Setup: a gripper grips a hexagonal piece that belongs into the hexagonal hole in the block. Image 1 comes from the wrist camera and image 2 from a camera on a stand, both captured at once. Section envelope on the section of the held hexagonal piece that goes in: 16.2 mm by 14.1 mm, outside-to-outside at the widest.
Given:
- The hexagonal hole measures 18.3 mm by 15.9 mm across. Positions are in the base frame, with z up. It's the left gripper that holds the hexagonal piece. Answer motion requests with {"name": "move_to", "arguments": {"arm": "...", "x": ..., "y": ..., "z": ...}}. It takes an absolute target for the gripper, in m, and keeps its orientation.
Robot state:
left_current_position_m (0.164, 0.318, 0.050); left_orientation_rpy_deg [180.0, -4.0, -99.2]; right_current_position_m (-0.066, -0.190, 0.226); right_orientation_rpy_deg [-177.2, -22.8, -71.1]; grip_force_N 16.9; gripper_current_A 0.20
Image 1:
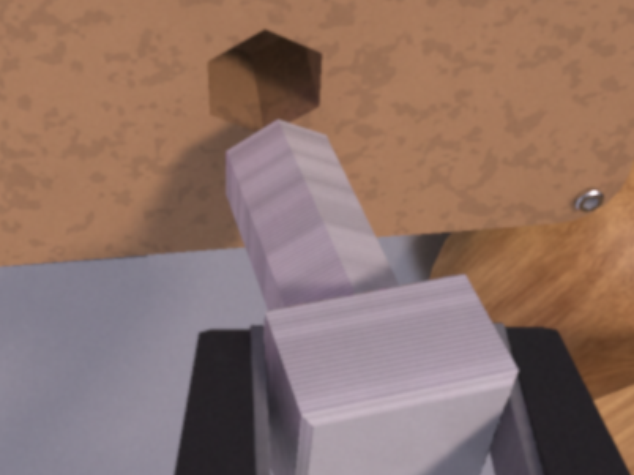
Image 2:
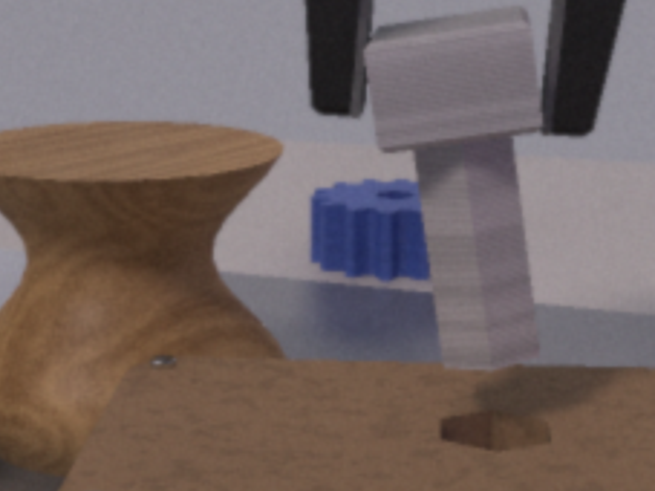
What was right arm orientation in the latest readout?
[-177.2, -22.8, -71.1]
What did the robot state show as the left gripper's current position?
(0.164, 0.318, 0.050)
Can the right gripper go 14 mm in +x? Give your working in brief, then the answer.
Now at (-0.066, -0.190, 0.226)
Move by (0.014, 0.000, 0.000)
x: -0.066 + 0.014 = -0.052
y: -0.190 + 0.000 = -0.190
z: 0.226 + 0.000 = 0.226
=> {"name": "move_to", "arguments": {"arm": "right", "x": -0.052, "y": -0.190, "z": 0.226}}
